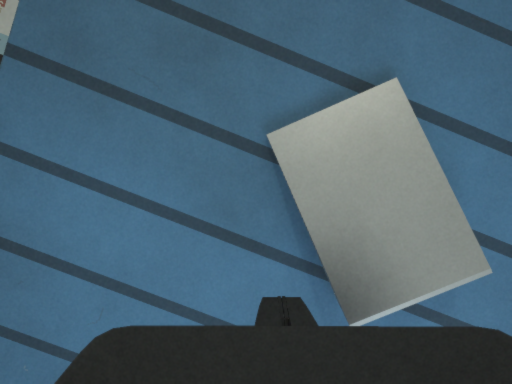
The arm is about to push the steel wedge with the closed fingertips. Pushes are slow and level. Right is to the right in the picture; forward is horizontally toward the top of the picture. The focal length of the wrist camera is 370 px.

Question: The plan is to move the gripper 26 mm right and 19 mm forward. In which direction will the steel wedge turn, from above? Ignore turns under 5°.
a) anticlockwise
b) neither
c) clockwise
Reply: b
